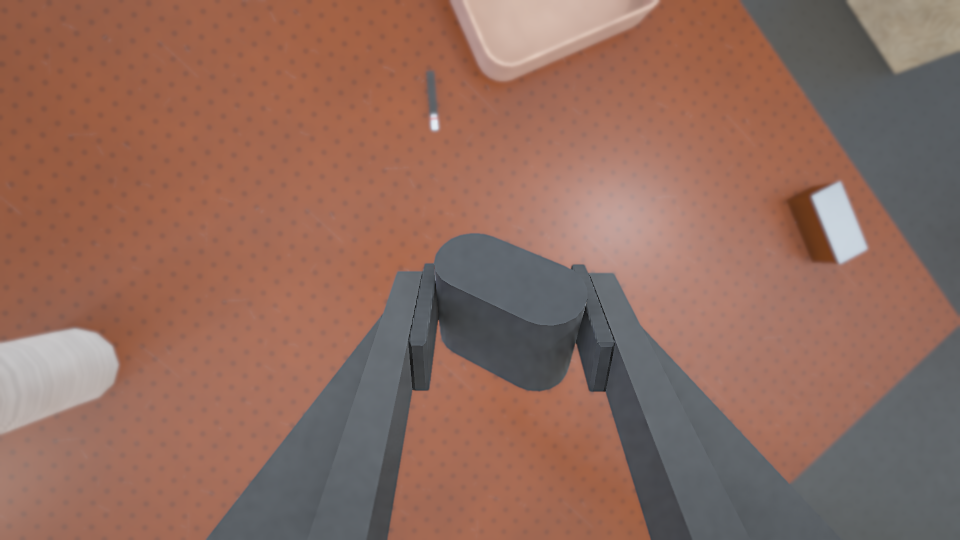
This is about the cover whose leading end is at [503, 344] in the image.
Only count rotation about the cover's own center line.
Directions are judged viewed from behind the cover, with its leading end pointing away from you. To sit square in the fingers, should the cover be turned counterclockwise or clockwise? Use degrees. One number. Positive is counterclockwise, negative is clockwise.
31.2

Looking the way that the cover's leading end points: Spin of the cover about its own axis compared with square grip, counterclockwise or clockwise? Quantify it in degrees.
clockwise, 31.2 degrees
